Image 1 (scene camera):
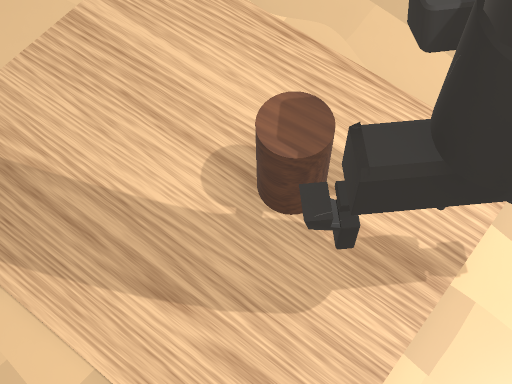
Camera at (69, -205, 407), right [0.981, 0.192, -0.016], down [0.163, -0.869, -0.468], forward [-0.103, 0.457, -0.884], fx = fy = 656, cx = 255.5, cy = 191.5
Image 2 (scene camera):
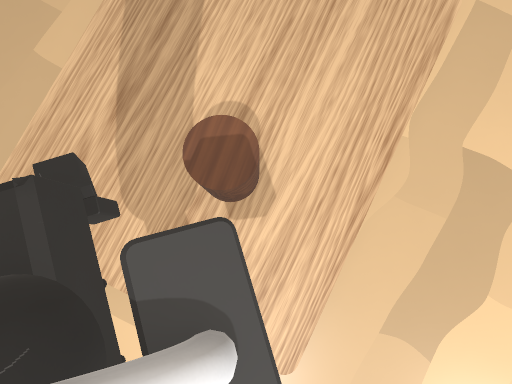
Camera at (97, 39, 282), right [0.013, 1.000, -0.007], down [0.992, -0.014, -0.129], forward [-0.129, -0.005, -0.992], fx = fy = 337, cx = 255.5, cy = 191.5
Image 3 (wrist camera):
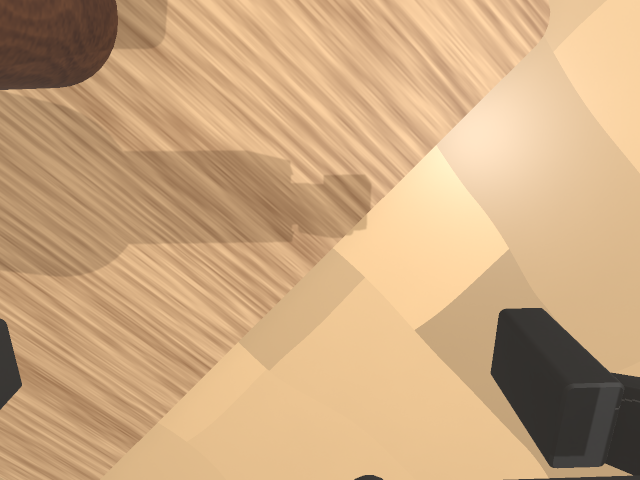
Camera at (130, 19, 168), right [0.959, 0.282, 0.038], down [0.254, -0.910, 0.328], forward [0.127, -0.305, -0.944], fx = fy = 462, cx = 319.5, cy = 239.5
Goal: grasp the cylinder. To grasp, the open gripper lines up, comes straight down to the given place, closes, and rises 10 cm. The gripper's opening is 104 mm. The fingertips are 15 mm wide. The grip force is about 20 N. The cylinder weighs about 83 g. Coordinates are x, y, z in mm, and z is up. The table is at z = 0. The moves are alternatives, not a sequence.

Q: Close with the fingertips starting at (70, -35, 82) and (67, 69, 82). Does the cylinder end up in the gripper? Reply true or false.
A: false

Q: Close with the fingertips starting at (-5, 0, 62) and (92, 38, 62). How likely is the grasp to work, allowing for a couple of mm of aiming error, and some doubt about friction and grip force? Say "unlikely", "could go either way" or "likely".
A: likely

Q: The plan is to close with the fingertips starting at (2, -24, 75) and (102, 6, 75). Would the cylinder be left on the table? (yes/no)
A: yes

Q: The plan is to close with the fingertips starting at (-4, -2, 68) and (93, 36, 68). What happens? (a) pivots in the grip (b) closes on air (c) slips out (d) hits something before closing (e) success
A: e

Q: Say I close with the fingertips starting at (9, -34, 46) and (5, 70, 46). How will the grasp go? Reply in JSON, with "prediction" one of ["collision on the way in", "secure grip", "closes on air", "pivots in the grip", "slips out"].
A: {"prediction": "closes on air"}

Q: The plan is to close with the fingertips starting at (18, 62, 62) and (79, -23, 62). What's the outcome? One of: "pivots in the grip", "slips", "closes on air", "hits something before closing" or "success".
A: success

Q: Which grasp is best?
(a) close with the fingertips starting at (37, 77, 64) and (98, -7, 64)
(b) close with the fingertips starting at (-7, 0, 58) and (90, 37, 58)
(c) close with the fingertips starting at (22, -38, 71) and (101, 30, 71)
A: (b)

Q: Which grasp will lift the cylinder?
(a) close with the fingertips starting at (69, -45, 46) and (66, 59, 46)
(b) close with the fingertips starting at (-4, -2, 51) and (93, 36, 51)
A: (b)

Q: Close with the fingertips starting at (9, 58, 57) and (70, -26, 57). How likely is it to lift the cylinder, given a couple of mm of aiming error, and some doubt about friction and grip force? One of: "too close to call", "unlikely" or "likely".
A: likely
